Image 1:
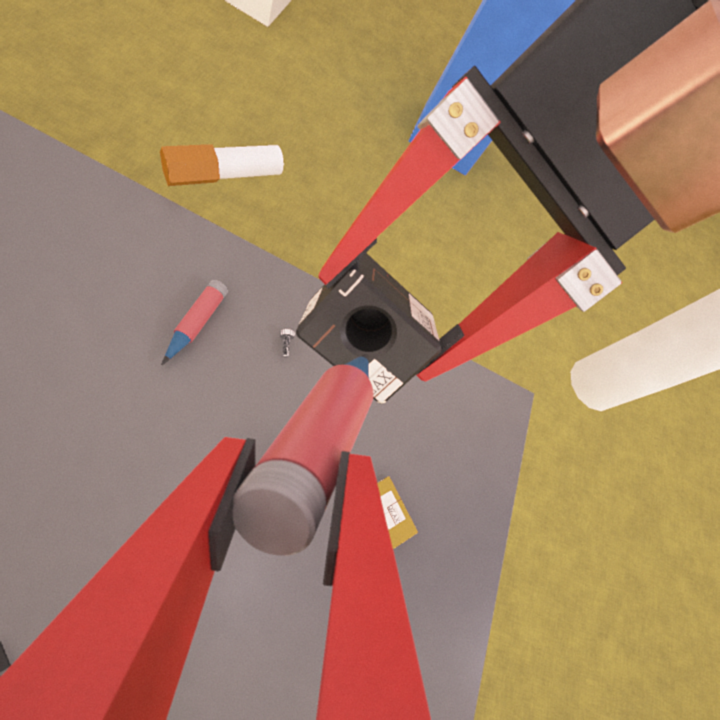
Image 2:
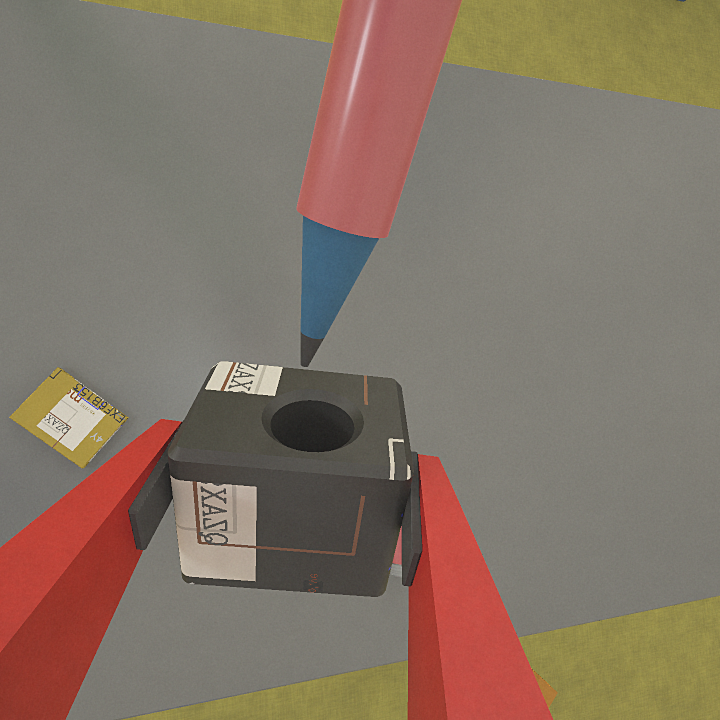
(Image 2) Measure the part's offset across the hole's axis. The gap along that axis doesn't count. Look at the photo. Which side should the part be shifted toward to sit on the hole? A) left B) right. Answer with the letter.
B

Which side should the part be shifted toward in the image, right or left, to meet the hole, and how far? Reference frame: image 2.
Right, 3.0 mm

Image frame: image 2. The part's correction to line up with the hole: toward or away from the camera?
Toward

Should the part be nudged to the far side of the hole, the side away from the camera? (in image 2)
No

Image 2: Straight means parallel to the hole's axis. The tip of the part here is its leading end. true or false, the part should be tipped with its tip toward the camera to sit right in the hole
false

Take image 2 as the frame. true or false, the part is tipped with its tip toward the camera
true

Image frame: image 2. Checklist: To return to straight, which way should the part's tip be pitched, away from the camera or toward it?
The tip should be pitched 3° away from the camera.

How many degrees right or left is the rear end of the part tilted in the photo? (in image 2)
10° right.
